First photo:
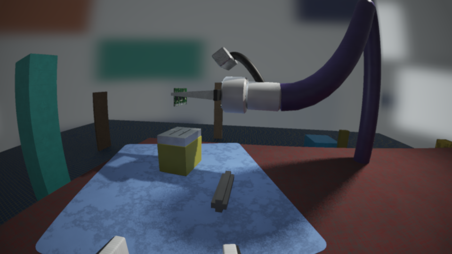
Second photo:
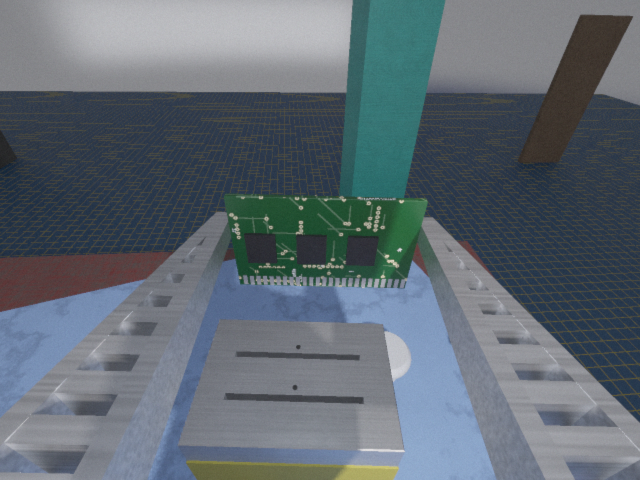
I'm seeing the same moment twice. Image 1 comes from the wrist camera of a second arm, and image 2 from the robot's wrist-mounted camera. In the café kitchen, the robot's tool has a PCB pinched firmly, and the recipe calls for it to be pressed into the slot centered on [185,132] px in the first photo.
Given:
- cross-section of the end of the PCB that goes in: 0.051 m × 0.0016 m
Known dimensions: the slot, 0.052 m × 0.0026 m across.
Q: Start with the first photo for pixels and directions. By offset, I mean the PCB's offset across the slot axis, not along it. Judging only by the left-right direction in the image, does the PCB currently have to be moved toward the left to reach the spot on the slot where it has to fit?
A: No
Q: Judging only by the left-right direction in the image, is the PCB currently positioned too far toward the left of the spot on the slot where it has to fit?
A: Yes
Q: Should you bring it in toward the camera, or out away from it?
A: In toward the camera
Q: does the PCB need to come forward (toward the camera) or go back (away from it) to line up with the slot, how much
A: forward, 13.7 mm
